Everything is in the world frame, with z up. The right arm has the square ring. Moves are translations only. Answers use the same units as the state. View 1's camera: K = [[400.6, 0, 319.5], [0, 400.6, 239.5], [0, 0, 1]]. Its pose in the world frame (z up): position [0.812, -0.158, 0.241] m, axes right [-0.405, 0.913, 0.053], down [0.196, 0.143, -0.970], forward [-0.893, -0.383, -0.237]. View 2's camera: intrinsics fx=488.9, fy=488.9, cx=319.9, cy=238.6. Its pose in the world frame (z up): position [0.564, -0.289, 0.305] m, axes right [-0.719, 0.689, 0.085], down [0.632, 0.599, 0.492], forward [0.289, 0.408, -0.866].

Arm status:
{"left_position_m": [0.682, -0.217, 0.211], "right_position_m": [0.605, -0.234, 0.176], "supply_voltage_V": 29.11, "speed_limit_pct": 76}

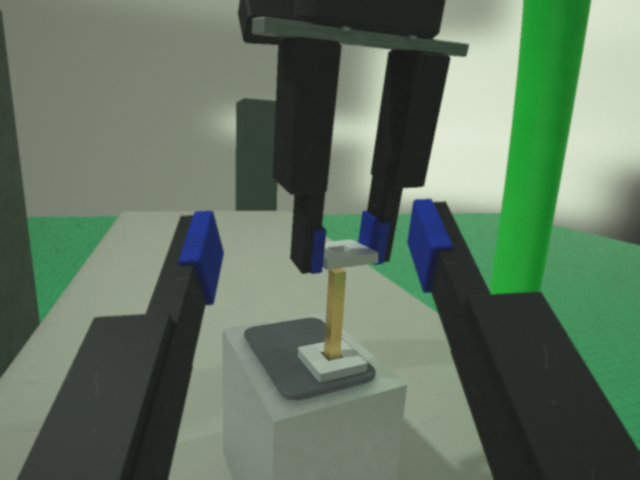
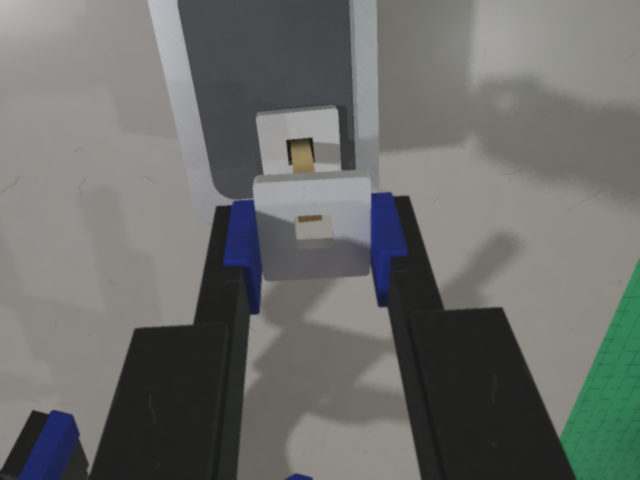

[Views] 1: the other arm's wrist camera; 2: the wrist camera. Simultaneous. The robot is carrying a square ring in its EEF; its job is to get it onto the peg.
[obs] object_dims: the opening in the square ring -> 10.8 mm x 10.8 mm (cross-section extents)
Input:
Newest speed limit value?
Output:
76%

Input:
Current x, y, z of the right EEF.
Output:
[0.605, -0.234, 0.176]
